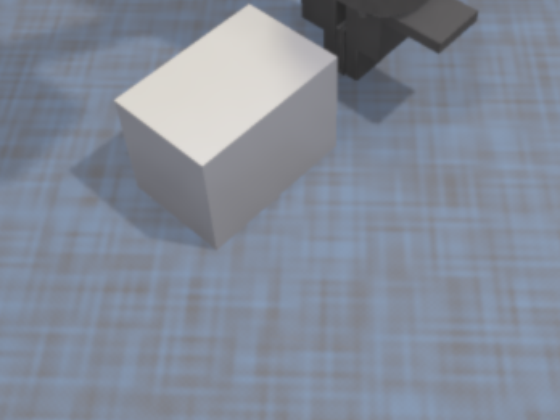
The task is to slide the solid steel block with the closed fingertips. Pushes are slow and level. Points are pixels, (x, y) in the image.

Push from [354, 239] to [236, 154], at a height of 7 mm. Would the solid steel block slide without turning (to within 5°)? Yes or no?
Yes
